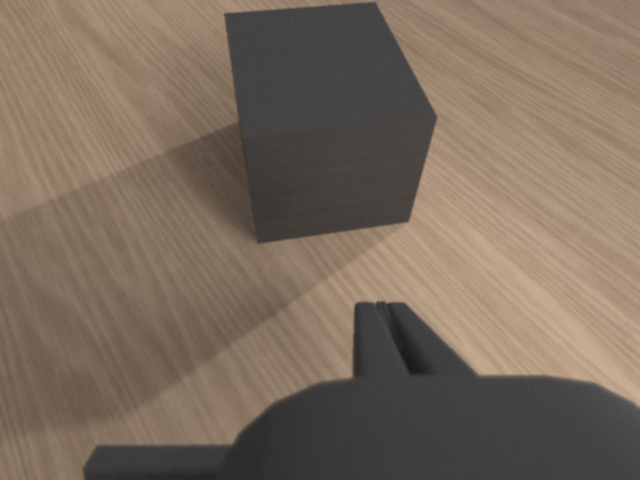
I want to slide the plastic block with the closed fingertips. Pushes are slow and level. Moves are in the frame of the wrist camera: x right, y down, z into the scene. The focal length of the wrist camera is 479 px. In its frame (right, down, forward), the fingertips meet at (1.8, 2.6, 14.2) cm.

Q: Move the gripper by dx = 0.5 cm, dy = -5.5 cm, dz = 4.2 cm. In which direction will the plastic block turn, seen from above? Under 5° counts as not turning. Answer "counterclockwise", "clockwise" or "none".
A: counterclockwise

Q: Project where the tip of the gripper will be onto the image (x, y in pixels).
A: (379, 163)

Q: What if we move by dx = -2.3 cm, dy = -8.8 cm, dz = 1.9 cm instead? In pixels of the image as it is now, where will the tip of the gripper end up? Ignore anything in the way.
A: (302, 55)

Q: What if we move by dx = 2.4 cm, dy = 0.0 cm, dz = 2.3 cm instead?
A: (440, 315)

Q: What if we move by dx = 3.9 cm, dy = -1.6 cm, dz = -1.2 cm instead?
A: (527, 277)

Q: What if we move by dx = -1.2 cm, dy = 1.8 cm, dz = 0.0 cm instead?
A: (339, 389)
